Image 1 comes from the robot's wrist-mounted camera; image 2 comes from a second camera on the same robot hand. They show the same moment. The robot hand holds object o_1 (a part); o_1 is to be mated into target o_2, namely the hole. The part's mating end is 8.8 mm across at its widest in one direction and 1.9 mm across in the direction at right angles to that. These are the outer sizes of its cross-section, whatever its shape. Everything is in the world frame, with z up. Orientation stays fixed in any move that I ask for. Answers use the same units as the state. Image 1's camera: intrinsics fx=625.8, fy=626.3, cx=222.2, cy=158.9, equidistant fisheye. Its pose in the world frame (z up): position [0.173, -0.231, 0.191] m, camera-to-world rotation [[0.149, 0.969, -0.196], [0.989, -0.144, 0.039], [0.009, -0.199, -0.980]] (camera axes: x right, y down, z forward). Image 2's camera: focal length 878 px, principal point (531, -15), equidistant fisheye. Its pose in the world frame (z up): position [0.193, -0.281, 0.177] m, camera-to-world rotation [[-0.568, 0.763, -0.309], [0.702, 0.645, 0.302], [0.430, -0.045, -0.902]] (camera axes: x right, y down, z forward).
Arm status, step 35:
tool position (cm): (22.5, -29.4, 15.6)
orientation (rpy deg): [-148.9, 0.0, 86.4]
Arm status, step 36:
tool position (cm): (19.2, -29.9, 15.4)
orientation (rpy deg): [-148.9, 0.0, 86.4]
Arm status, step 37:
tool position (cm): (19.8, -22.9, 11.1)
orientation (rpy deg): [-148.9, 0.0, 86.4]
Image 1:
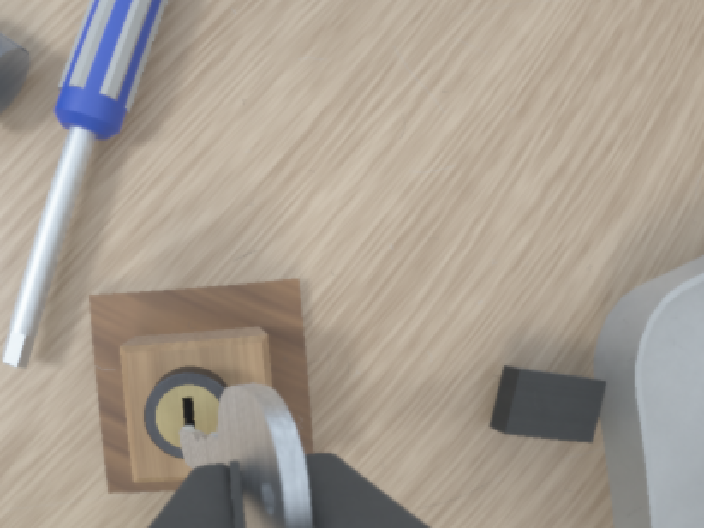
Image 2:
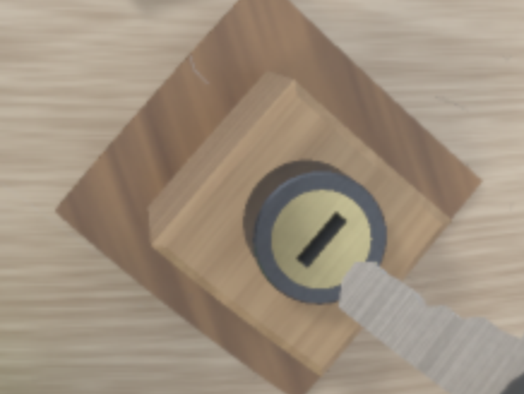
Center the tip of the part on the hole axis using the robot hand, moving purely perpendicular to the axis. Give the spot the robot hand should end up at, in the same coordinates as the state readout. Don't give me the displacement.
(19.8, -22.9, 11.1)
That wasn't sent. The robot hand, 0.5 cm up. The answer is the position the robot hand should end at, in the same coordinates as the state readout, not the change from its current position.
(19.8, -22.9, 11.6)
